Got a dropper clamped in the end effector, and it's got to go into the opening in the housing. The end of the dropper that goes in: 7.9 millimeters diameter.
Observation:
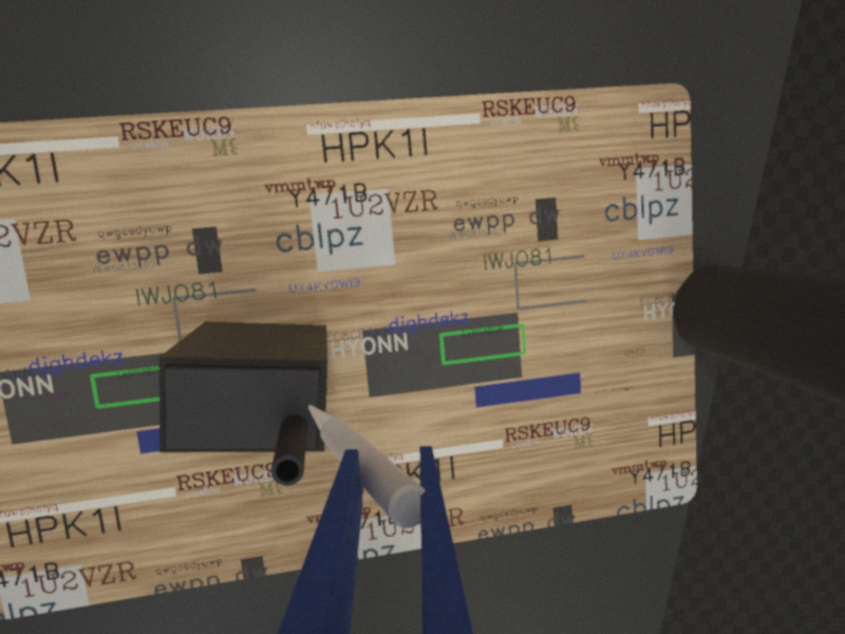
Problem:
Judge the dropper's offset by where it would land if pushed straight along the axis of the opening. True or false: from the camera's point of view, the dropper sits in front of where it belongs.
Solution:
True
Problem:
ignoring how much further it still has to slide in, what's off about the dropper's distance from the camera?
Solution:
it's too close
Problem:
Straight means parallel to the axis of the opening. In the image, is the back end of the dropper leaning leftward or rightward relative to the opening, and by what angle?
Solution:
Rightward, 10.6°
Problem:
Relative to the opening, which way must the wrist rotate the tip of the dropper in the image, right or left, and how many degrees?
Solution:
Right, 10.6 degrees
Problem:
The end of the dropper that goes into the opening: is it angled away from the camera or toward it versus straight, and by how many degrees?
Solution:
Away from the camera, 7.1°
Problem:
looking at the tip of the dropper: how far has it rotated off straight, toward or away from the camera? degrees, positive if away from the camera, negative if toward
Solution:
+7.1°
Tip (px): (310, 407)
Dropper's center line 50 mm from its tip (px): (337, 434)
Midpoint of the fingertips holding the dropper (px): (390, 472)
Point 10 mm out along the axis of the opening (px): (286, 480)
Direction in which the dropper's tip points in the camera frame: [-0.35, -0.04, 0.93]
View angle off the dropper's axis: 14.7 degrees
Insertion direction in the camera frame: [-0.16, -0.14, 0.98]
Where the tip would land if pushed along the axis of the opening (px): (310, 405)
